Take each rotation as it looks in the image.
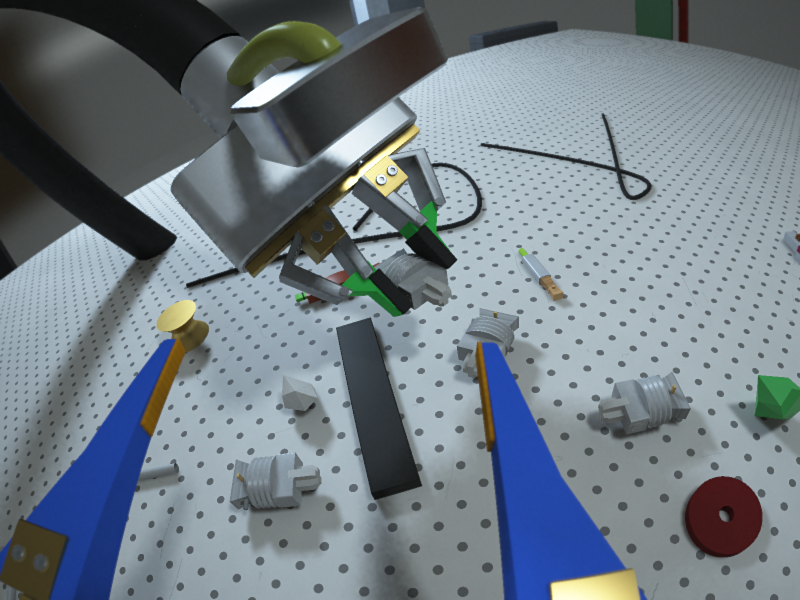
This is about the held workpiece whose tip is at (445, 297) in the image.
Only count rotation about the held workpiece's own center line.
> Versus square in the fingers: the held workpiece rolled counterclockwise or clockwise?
clockwise
